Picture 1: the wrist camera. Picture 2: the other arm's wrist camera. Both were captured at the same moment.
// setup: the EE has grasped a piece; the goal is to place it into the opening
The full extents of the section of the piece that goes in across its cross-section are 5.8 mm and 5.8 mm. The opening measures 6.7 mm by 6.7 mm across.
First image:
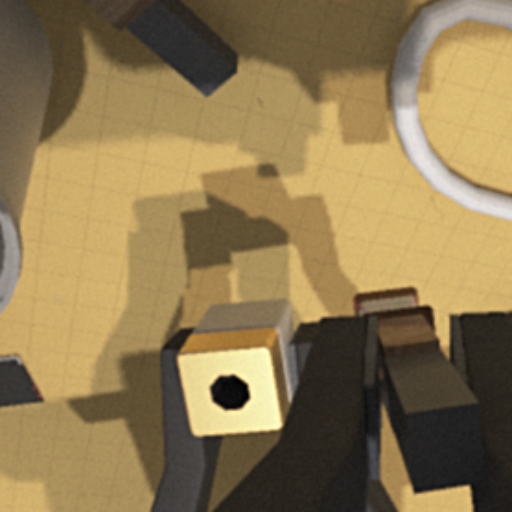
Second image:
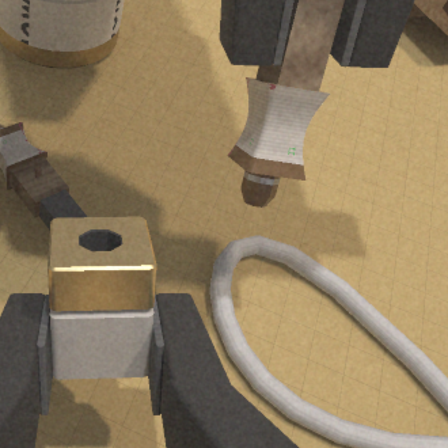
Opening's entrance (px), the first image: (230, 392)
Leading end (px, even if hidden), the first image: (384, 322)
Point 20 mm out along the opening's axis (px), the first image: (200, 456)
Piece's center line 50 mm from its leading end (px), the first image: (436, 428)
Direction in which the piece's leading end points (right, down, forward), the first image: [-0.14, -0.12, 0.98]
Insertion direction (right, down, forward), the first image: [0.01, -0.30, 0.96]
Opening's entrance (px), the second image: (100, 240)
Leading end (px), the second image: (254, 203)
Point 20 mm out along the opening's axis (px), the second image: (100, 122)
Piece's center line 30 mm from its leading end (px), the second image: (299, 32)
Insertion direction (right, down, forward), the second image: [0.00, 0.87, 0.49]
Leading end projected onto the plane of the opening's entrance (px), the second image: (254, 206)
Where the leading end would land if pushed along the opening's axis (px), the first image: (384, 320)
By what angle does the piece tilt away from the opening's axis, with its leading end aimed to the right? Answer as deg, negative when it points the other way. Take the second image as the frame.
-7.0
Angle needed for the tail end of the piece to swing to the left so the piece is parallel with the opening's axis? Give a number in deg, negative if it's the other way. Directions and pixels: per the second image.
7.0
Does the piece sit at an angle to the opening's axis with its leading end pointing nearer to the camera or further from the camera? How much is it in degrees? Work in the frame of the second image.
Nearer, 11.1 deg
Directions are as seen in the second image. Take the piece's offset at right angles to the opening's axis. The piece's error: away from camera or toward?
Away from the camera.
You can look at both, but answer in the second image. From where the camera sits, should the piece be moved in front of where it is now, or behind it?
in front
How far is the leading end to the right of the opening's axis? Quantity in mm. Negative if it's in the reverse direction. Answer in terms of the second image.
25.9
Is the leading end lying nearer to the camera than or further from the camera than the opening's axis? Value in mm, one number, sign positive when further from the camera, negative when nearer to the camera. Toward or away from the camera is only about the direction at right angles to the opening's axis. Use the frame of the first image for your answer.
-21.4
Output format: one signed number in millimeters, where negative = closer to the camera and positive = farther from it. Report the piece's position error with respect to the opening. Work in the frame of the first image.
-21.4
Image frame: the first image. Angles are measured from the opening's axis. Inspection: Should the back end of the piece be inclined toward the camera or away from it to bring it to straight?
The back end should be inclined 12.2° away from the camera.
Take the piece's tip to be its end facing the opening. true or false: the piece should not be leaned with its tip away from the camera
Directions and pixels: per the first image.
true
